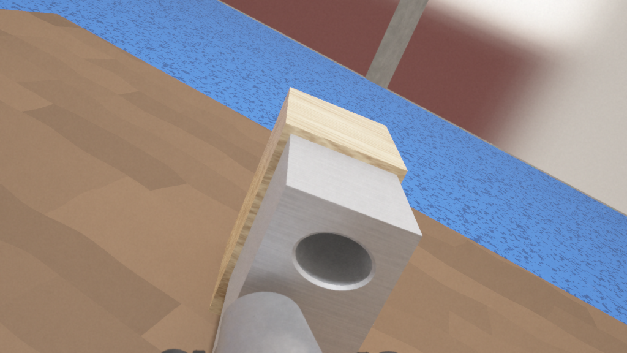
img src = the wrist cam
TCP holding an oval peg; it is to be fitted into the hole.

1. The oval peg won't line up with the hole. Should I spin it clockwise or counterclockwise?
Spin it 23° clockwise.
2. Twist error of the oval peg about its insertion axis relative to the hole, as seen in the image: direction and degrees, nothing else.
counterclockwise 23°
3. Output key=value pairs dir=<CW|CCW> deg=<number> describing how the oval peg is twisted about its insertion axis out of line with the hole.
dir=CCW deg=23
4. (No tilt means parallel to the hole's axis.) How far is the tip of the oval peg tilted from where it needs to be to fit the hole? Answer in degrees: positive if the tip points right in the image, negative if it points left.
-6°
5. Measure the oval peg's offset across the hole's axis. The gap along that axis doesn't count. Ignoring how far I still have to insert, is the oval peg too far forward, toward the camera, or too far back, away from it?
It's too far back.
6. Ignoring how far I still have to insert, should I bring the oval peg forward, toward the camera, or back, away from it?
I should bring it forward.
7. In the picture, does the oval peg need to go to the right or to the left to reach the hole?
It needs to go to the right.
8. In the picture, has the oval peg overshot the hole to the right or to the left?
It has overshot to the left.
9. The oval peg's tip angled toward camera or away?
away
